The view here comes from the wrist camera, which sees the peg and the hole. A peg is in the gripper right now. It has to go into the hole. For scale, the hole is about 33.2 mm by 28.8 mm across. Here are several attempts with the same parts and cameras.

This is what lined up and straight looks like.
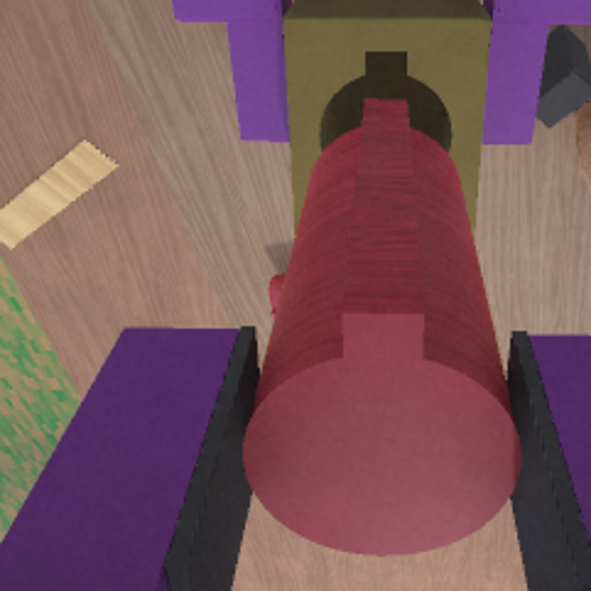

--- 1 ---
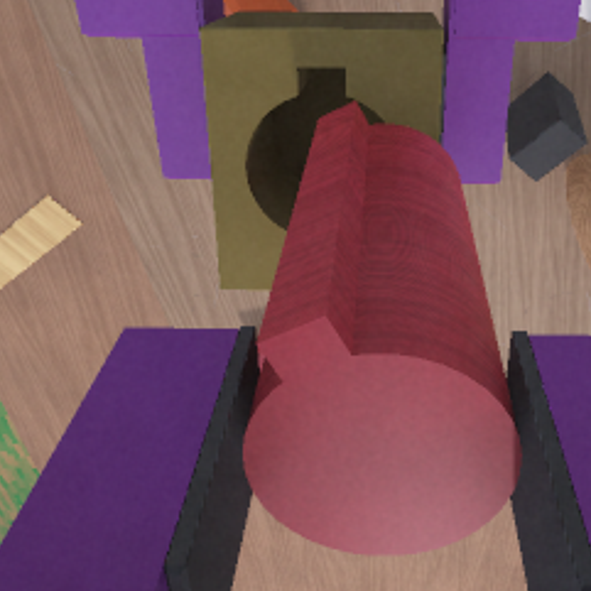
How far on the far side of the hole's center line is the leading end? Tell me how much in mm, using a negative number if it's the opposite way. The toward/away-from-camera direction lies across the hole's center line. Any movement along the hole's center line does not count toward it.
1
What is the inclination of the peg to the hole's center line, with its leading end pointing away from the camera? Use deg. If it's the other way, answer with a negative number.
-6
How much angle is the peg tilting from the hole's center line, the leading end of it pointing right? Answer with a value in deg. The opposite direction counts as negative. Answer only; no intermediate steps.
-1
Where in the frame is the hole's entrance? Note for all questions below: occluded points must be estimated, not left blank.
(323,169)
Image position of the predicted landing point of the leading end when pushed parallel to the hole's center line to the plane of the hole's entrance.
(385,186)
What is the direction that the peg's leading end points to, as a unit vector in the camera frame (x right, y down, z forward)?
[0.03, -0.43, 0.90]
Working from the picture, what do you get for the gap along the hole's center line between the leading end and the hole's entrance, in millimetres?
5 mm

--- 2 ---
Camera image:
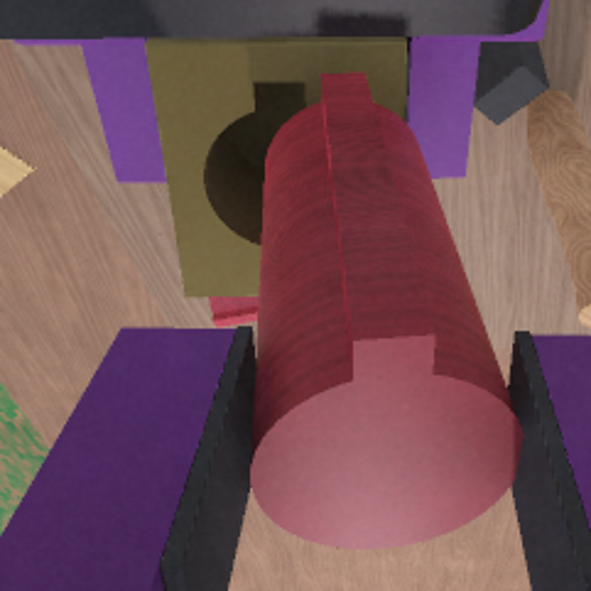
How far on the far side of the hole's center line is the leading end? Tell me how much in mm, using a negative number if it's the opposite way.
-4
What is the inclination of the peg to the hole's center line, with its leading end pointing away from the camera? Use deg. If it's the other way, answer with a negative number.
-3
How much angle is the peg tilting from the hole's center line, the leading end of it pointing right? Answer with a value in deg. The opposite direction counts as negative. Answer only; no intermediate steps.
-5
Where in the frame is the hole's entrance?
(285,182)
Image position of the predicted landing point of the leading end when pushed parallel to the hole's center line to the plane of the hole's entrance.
(344,166)
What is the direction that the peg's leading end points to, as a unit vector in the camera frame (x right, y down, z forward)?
[-0.11, -0.52, 0.85]
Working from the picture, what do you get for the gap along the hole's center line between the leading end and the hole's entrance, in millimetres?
2 mm

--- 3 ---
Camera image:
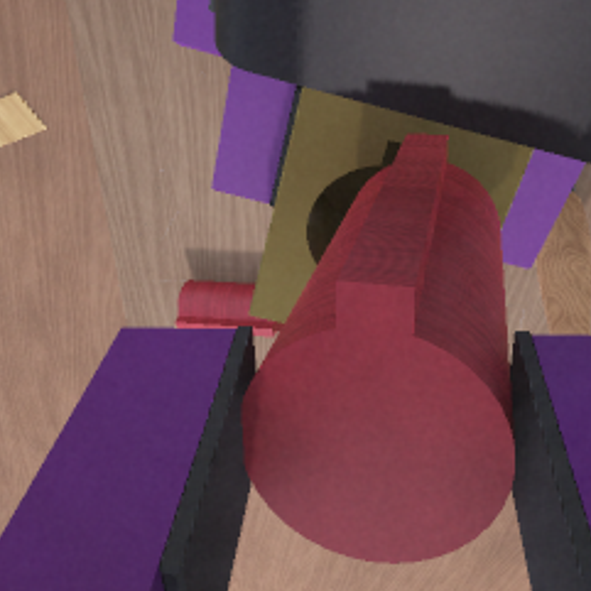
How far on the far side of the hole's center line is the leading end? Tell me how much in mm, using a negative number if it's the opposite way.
-3
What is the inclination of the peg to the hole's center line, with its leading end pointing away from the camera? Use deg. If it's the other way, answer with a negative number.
8
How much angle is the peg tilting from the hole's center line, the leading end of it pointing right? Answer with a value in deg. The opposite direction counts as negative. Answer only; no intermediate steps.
7
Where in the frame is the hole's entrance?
(382,235)
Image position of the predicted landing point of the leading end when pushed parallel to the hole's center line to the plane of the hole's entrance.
(422,221)
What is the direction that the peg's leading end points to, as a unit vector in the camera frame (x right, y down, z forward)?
[0.16, -0.29, 0.94]
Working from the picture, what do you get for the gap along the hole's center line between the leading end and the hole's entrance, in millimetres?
4 mm

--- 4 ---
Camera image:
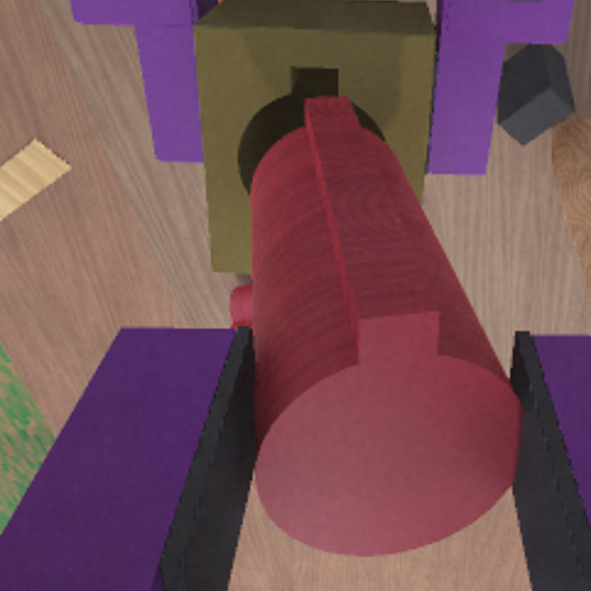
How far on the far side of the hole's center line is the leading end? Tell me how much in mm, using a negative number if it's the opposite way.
1
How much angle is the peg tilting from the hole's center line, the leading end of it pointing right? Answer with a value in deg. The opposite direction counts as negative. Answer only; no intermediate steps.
-11
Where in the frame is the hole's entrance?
(314,164)
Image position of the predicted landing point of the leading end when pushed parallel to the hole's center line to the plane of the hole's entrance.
(333,172)
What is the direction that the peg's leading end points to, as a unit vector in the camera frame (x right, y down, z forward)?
[-0.17, -0.43, 0.89]
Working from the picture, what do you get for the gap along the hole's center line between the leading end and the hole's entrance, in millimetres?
9 mm

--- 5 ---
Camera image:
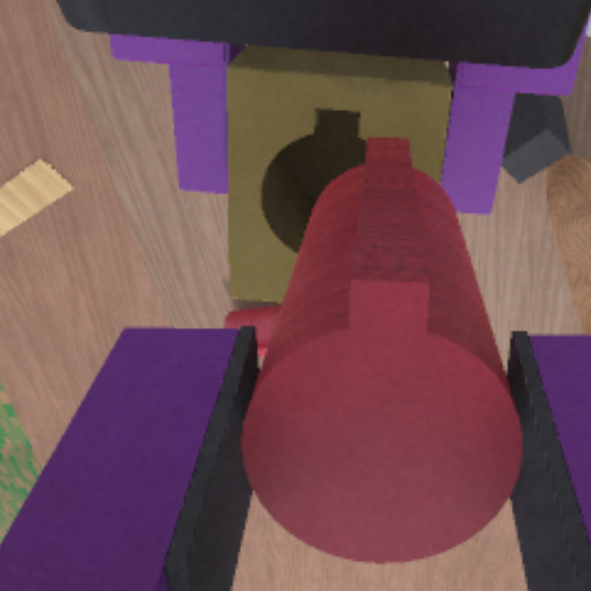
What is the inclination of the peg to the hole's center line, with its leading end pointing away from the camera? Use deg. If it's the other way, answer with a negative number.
7
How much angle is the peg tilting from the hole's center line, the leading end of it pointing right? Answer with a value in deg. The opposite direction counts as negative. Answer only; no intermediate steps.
1
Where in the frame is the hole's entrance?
(332,200)
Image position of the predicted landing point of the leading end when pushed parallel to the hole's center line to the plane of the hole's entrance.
(384,204)
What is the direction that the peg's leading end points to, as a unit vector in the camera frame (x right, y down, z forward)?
[0.02, -0.28, 0.96]
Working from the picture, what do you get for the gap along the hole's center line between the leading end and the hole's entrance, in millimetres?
13 mm

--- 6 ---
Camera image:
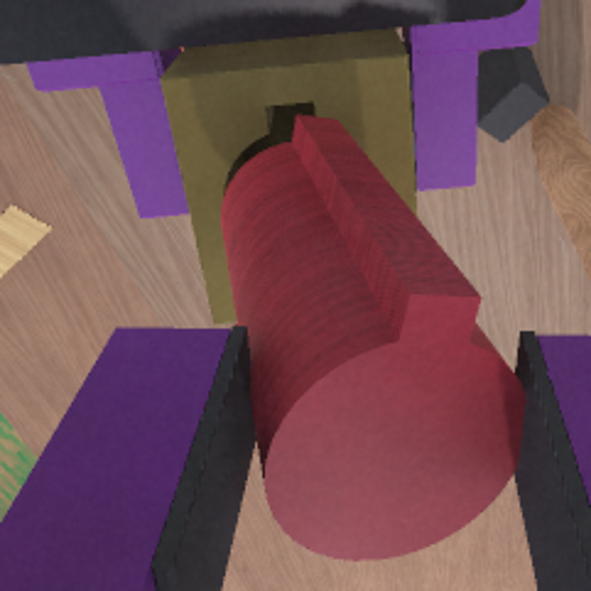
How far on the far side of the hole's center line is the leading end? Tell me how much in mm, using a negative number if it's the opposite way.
0
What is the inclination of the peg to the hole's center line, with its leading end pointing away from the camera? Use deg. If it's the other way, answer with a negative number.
4
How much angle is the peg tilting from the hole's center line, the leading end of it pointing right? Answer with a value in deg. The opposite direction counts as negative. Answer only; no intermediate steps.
-12
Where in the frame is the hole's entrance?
(302,201)
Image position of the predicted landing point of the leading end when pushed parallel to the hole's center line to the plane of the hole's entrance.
(300,202)
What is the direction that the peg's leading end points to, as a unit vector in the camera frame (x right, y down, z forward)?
[-0.27, -0.36, 0.89]
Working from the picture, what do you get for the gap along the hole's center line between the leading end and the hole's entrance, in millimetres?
5 mm

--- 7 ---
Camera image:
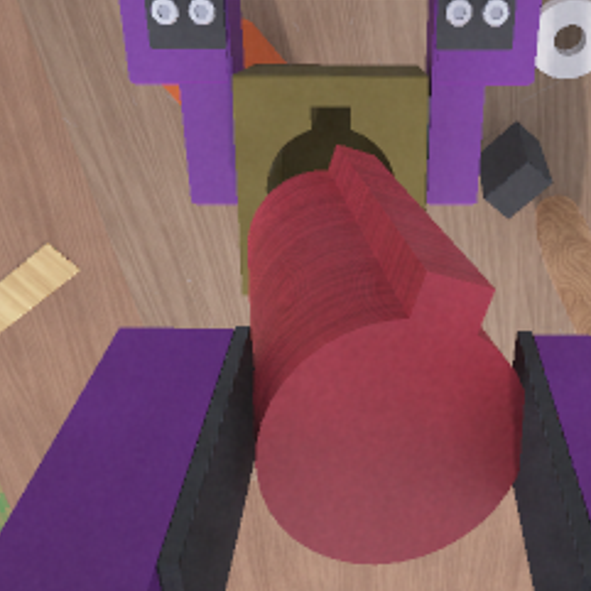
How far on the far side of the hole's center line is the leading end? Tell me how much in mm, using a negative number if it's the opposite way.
2
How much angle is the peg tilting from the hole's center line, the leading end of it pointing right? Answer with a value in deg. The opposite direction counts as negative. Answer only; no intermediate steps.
-10
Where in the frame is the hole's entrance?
(331,190)
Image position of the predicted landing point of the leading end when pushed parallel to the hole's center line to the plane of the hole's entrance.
(331,200)
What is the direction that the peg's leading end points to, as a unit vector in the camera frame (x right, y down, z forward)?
[-0.19, -0.25, 0.95]
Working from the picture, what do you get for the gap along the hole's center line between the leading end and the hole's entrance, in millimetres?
29 mm
